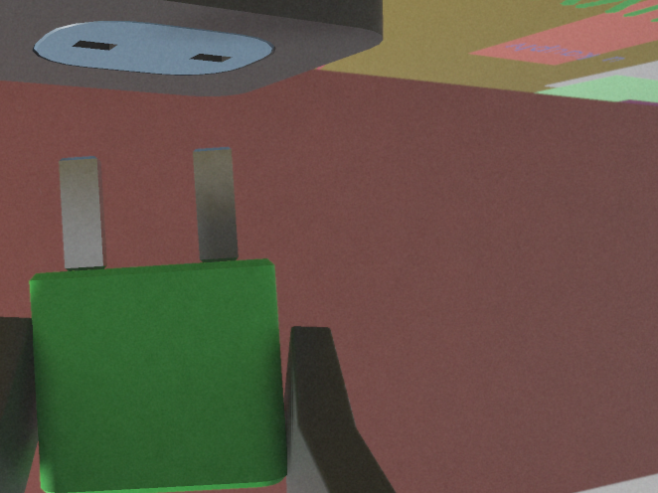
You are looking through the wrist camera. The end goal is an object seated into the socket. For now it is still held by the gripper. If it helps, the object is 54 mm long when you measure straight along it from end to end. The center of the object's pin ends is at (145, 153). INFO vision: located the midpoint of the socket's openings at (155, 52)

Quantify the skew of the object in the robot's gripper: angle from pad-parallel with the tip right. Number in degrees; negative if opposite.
-5.3
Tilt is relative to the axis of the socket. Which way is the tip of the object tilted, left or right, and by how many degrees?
Left, 2.9 degrees
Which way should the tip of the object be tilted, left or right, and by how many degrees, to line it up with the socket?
Right, 2.9 degrees
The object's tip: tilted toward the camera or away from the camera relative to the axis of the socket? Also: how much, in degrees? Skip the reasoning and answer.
away, 1.4°
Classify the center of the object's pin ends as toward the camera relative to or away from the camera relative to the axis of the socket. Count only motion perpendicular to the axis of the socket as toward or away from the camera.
toward
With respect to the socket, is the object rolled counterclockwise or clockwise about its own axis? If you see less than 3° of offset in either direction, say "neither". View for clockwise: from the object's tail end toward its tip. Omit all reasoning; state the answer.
counterclockwise
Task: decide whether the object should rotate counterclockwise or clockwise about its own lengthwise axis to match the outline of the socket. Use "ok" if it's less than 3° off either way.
clockwise
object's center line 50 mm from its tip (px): (164, 457)
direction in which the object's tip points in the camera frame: [-0.06, -1.00, 0.04]
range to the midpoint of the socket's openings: 13.9 cm
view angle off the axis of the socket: 76.1°
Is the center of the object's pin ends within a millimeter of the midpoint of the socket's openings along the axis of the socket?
no
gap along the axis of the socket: 18.6 mm
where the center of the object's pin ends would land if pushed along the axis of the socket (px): (144, 41)
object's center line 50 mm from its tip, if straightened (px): (149, 456)
